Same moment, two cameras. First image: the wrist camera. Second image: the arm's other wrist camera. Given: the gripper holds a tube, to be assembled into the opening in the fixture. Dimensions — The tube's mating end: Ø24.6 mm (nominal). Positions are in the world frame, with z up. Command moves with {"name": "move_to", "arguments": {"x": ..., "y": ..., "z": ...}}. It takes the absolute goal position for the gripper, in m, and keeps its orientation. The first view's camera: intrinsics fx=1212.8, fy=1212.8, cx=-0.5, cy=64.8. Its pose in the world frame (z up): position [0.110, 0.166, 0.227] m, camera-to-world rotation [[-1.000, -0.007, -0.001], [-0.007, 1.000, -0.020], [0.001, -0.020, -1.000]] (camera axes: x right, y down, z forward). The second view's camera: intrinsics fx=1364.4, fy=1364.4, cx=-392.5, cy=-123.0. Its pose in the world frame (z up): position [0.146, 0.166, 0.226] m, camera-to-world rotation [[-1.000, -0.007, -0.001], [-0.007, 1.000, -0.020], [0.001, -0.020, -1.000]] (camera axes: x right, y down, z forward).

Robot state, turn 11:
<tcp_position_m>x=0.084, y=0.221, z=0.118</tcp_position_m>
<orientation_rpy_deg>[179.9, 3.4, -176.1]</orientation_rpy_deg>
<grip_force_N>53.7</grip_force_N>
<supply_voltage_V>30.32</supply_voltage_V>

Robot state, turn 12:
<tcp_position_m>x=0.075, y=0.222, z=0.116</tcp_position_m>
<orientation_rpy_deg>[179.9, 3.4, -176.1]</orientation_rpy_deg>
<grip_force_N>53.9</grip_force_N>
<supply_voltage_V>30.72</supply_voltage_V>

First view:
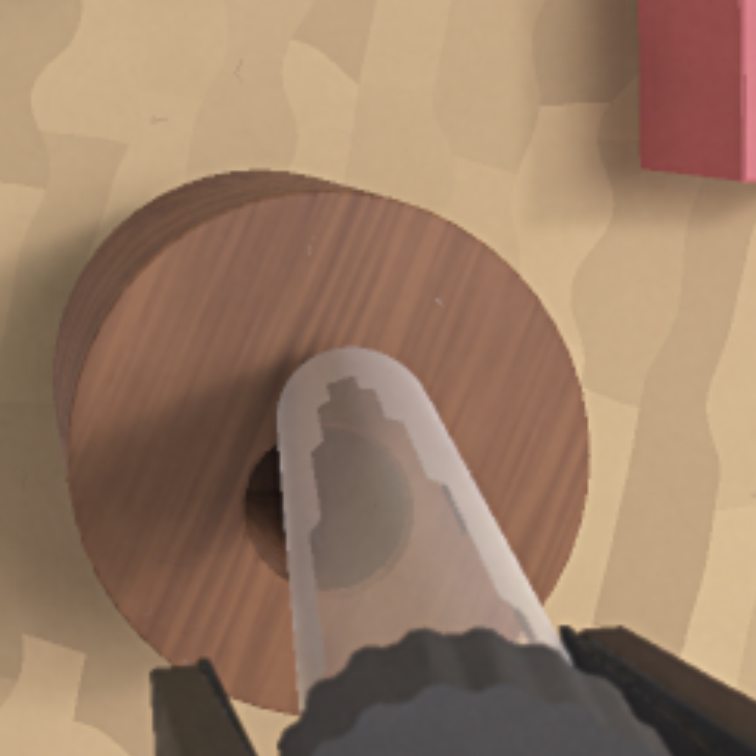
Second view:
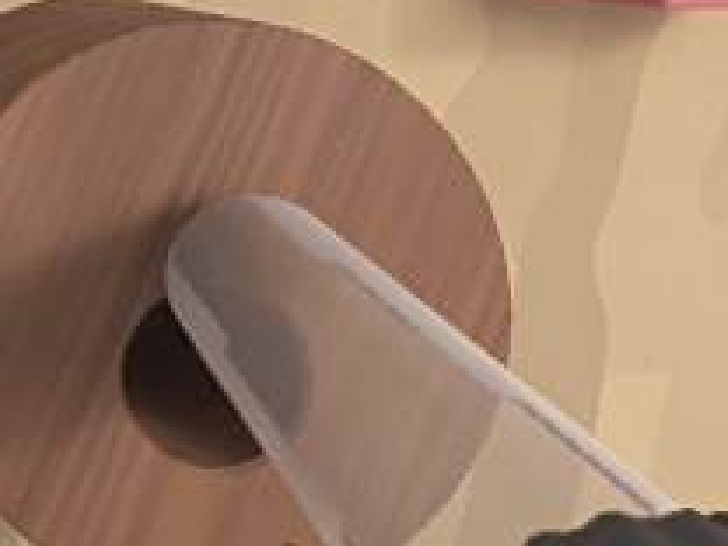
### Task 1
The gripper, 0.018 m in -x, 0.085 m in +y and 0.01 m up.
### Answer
{"name": "move_to", "arguments": {"x": 0.057, "y": 0.307, "z": 0.126}}
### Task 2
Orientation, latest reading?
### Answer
[179.9, 3.4, -176.1]
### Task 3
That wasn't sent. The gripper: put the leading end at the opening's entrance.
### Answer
{"name": "move_to", "arguments": {"x": 0.078, "y": 0.239, "z": 0.110}}
